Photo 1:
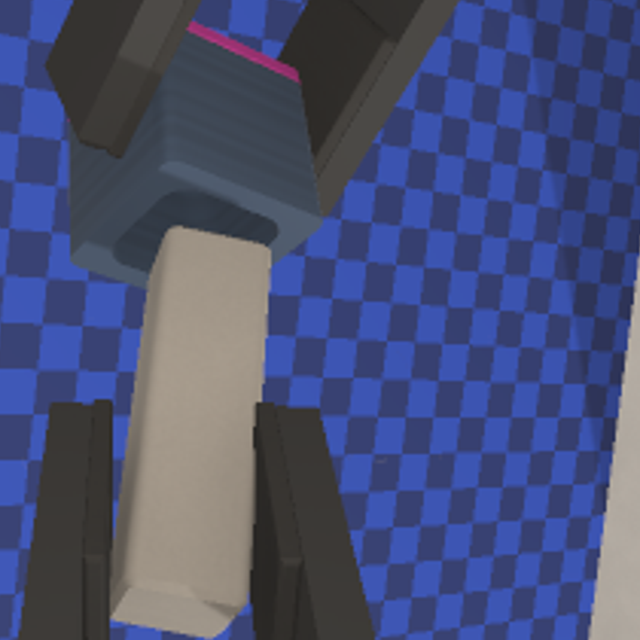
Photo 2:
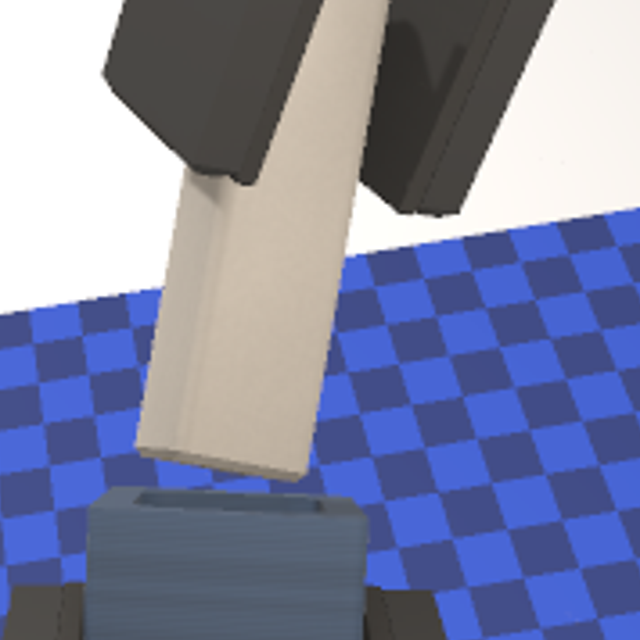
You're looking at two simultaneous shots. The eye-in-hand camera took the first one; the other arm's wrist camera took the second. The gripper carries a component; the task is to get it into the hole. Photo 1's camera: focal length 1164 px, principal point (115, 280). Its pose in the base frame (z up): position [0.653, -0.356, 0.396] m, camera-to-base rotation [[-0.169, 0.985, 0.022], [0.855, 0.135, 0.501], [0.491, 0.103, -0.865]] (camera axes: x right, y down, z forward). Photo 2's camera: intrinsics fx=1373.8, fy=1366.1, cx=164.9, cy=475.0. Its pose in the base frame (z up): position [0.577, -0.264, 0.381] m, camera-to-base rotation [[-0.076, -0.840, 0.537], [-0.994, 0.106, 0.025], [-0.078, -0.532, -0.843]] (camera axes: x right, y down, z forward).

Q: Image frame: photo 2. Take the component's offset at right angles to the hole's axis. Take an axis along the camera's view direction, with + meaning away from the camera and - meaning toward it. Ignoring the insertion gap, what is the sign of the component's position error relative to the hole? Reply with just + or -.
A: -
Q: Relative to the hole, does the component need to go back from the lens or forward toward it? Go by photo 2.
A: Back from the lens, 1.1 mm.
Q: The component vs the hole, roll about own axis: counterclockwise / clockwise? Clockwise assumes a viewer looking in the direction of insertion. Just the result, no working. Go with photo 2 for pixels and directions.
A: Counterclockwise
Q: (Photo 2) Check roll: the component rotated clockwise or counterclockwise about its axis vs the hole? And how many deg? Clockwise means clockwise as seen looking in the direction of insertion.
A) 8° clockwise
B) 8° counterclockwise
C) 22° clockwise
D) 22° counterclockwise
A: D
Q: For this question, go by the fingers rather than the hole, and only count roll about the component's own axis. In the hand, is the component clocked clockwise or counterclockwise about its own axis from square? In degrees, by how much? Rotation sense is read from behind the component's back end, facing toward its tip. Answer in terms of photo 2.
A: 11° clockwise
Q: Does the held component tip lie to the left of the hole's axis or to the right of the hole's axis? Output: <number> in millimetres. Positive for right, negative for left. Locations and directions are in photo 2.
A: -1.4
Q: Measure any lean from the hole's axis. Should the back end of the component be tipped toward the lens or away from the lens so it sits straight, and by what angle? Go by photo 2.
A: Toward the lens, 5°
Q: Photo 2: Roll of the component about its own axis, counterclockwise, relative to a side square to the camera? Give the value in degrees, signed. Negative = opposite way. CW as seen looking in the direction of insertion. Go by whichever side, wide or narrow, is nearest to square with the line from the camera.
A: 21
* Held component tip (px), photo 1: (209, 260)
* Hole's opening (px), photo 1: (194, 242)
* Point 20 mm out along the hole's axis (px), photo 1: (204, 367)
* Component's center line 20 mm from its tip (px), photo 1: (196, 388)
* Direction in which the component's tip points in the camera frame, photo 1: [0.13, -0.82, 0.56]
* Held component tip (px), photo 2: (216, 469)
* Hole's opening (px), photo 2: (229, 501)
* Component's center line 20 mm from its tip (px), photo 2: (251, 273)
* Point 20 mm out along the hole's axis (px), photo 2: (238, 303)
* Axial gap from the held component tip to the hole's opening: 3.3 mm
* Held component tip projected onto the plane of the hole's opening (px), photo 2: (215, 501)
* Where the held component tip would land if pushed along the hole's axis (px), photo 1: (207, 240)
